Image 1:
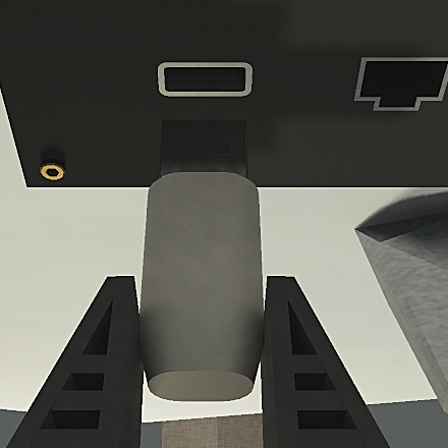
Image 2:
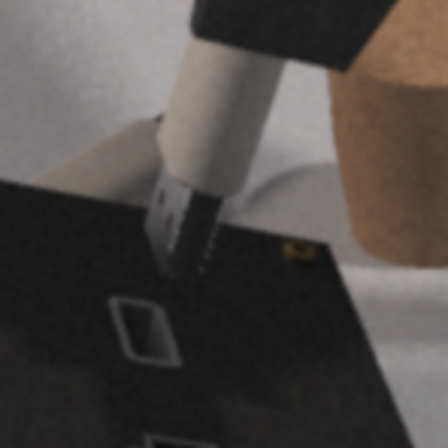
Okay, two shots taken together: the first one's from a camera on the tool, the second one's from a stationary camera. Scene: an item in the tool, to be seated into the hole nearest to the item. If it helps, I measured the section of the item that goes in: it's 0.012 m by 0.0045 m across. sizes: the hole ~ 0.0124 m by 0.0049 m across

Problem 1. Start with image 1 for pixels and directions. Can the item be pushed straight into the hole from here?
Yes. It's lined up and straight, so push it straight in.
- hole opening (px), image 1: [205, 79]
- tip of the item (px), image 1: [204, 129]
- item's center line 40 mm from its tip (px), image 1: [200, 382]
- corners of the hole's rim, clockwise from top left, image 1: [163, 67], [246, 67], [245, 91], [165, 91]
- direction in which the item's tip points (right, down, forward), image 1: [0.00, -0.77, 0.64]
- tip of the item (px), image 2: [170, 254]
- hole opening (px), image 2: [144, 331]
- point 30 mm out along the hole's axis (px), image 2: [216, 111]
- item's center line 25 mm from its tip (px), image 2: [232, 66]
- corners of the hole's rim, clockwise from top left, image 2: [115, 300], [155, 308], [174, 363], [133, 356]
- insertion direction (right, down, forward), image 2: [-0.38, 0.78, 0.51]
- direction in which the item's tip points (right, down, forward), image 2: [-0.37, 0.78, 0.50]
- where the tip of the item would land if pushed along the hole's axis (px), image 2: [145, 331]
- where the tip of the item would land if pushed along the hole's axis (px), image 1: [204, 78]
